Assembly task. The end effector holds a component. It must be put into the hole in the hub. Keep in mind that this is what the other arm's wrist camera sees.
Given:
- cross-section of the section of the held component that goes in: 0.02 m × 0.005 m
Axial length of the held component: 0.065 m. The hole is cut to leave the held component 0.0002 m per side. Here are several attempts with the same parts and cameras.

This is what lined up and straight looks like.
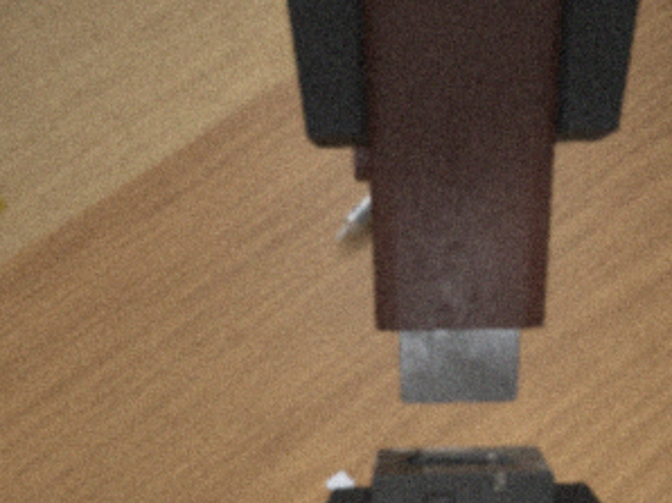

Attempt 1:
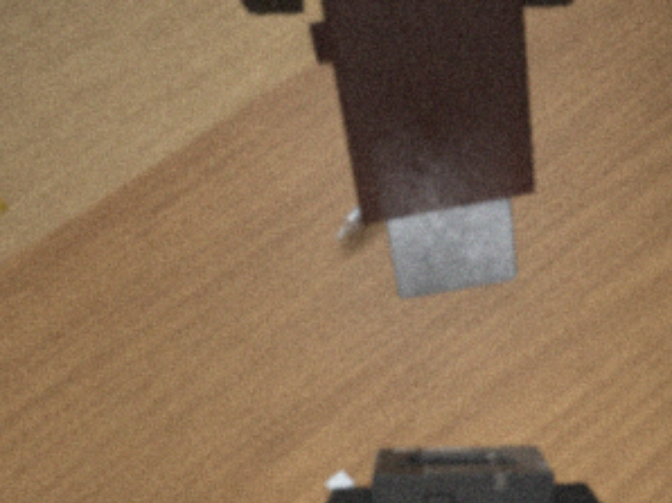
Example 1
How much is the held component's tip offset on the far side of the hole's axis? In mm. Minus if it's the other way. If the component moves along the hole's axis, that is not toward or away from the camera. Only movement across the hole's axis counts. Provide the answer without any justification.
4.6
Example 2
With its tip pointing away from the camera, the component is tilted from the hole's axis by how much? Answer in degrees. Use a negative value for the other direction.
7
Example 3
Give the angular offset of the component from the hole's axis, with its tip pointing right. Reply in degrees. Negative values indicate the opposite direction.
8
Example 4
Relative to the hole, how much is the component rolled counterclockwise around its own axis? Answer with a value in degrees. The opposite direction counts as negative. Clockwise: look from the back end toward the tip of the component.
0
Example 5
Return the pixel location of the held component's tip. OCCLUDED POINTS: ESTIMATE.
(457, 287)

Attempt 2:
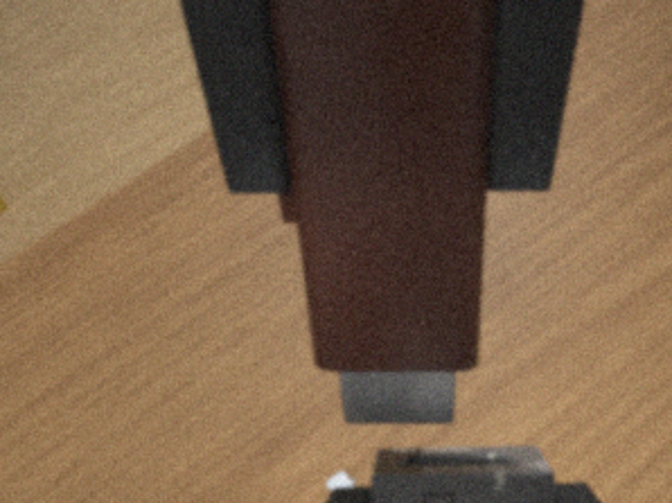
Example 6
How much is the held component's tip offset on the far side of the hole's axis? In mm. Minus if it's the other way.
4.0
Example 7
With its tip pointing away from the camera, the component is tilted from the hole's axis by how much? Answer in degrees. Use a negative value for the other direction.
17
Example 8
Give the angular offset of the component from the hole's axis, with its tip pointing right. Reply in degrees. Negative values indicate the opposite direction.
0
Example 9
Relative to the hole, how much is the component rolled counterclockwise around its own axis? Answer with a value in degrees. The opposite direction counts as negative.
-3
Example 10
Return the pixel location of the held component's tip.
(399, 417)

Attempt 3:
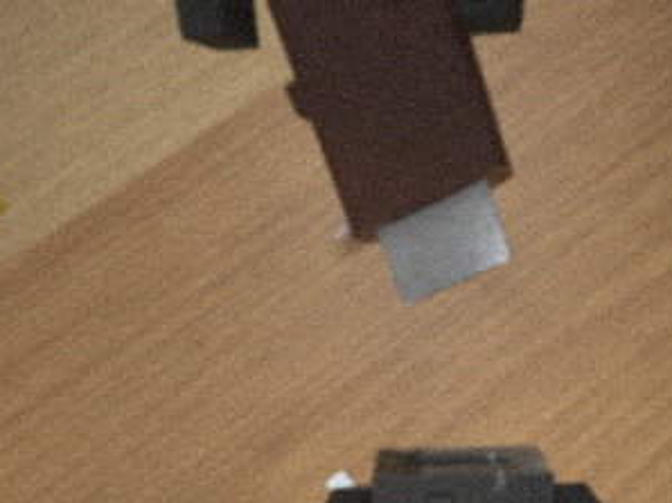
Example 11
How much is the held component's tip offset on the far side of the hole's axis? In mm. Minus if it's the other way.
6.2
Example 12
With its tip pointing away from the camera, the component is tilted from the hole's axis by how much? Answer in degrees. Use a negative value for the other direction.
-9
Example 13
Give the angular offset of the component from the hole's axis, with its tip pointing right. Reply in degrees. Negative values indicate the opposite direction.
20
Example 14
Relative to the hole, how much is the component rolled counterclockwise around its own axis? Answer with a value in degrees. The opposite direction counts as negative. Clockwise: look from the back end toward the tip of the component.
-15
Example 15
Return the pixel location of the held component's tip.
(458, 282)

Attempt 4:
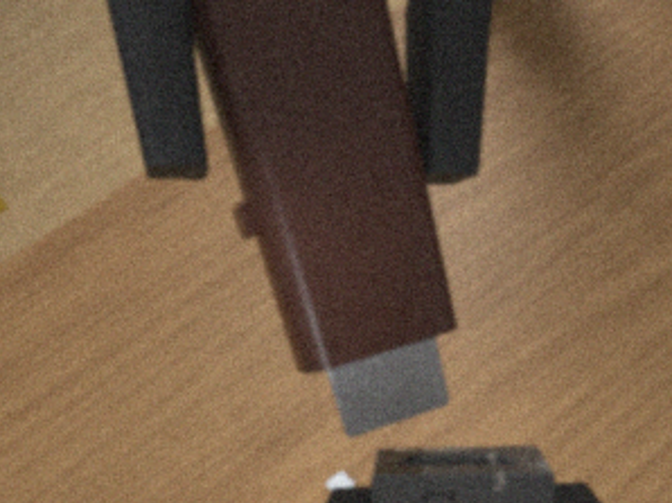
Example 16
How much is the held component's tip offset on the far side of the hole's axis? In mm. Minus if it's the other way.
0.7
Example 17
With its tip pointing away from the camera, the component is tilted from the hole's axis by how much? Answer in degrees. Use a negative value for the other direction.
-1
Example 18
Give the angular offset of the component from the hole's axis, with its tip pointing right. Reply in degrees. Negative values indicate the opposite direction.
13
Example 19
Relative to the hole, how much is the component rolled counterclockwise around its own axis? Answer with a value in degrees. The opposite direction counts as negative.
22
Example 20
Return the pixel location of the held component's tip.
(396, 419)

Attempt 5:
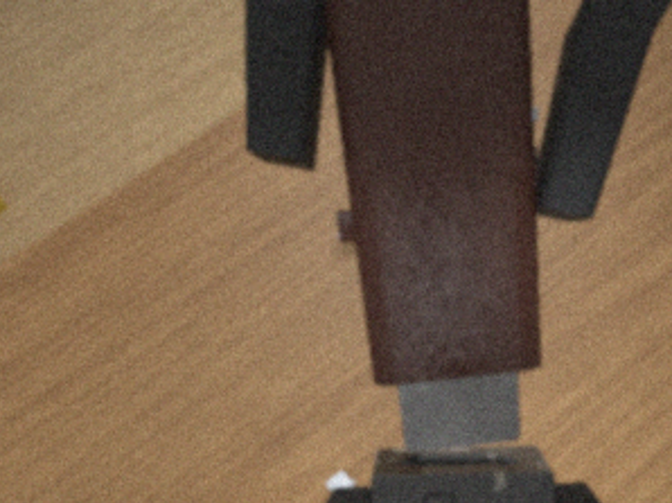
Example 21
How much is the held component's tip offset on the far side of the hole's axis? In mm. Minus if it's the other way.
-2.7
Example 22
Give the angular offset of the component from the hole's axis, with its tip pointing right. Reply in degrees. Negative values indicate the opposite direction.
5
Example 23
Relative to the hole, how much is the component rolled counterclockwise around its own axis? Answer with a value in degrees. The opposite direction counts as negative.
0
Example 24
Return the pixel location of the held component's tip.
(462, 443)

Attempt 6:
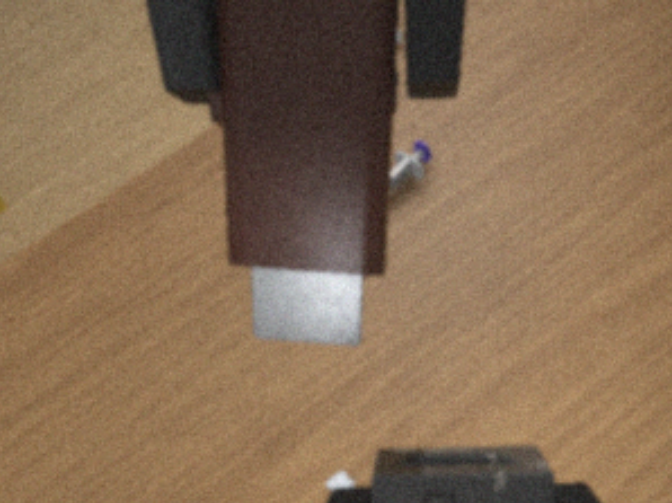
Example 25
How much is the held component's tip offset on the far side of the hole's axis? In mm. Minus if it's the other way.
15.7
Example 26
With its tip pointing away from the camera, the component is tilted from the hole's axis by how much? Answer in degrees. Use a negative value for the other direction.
1
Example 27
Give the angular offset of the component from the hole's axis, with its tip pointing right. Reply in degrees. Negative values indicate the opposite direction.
-5
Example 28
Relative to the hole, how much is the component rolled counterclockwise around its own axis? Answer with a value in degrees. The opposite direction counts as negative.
0
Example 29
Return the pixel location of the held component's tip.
(308, 340)

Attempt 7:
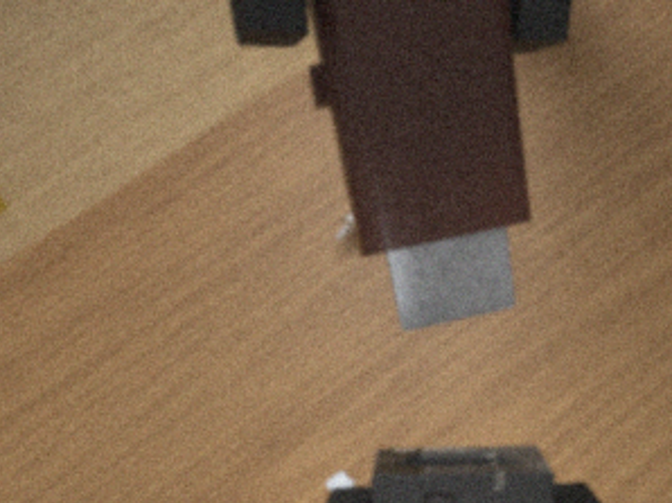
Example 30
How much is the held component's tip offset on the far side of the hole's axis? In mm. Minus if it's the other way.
3.4
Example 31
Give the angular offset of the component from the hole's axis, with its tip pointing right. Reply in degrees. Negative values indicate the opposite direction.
10
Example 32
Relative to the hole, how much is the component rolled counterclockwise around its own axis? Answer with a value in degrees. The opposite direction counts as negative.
10
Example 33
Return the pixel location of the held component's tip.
(456, 318)
